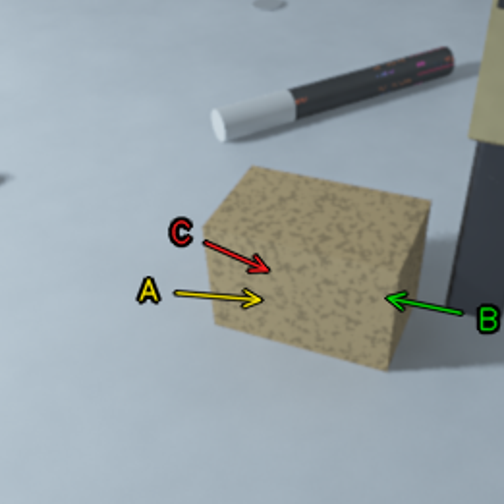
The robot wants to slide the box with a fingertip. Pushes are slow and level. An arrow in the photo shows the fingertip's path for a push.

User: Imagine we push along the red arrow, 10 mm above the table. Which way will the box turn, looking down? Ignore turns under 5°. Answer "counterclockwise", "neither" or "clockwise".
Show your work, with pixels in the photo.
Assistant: The push goes from [205, 242] to [266, 269].
In the photo, it goes mostly right.
The center of mass is at [317, 265]. Projected to the push's height, it's at [316, 292].
The push's line passes through the center of mass.
Pushing right, through the center of mass, slides it with almost no turn.
Answer: neither
